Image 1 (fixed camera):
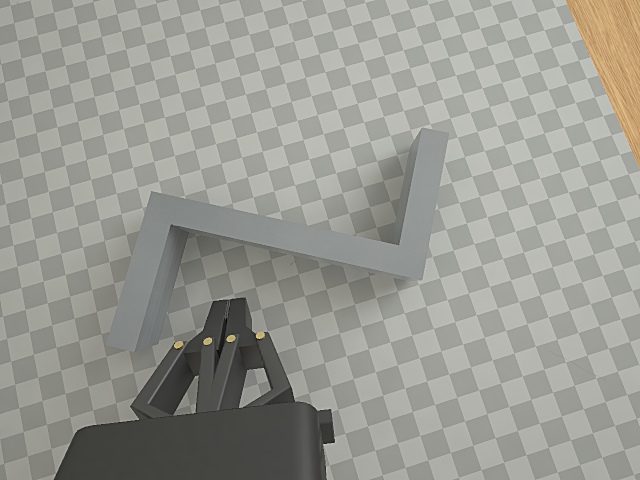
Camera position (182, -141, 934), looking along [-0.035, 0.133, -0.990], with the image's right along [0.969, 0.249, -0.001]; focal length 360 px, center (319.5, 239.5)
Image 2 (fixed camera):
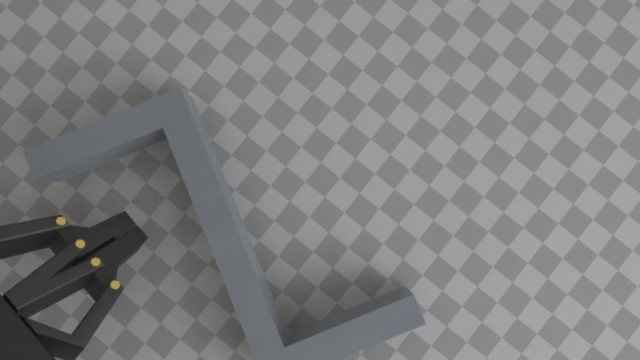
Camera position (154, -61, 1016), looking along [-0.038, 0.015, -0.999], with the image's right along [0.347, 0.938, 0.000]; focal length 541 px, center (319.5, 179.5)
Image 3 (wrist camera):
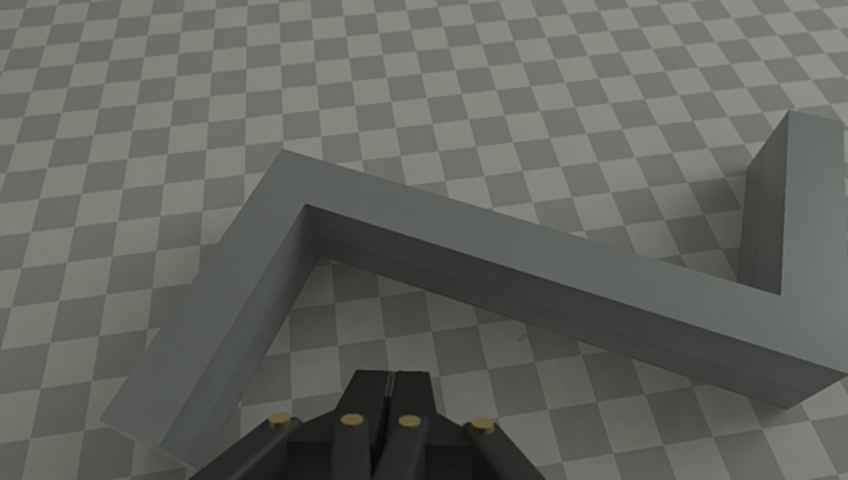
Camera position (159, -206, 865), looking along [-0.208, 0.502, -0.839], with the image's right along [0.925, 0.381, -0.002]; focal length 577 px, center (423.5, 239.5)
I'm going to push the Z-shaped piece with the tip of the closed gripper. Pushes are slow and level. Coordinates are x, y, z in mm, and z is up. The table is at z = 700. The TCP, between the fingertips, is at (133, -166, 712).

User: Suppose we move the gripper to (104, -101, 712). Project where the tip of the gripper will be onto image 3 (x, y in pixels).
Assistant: (391, 192)

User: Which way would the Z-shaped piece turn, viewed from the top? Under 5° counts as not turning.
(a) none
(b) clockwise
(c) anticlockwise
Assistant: b
